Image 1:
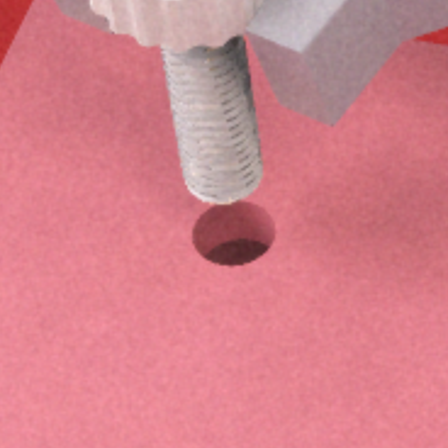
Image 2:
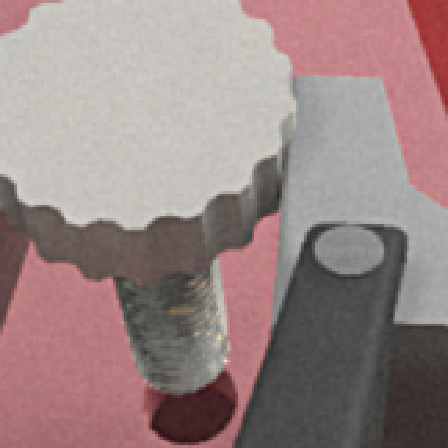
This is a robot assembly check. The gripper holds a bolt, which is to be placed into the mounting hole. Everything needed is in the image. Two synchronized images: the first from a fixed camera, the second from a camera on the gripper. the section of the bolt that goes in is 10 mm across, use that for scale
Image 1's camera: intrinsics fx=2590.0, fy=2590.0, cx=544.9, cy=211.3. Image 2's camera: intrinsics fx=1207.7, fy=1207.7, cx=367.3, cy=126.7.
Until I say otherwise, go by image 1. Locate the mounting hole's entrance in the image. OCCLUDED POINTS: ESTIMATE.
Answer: (234, 233)

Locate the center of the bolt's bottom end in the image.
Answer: (224, 175)

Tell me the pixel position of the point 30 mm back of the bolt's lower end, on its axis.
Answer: (197, 7)

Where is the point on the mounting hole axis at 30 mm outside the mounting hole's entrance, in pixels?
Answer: (210, 74)

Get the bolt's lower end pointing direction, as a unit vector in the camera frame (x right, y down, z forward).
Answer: [0.01, 0.63, 0.78]

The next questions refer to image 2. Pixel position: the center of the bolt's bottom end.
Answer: (181, 351)

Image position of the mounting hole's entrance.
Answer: (190, 400)

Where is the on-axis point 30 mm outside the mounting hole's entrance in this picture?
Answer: (164, 266)

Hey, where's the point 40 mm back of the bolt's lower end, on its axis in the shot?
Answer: (140, 122)

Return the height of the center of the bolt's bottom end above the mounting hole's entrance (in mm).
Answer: 11.7 mm

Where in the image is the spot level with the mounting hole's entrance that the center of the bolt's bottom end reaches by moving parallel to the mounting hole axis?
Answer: (190, 398)

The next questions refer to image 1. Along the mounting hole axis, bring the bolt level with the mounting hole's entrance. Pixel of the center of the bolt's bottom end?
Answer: (233, 234)

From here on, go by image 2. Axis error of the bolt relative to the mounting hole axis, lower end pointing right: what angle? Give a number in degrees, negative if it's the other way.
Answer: 0
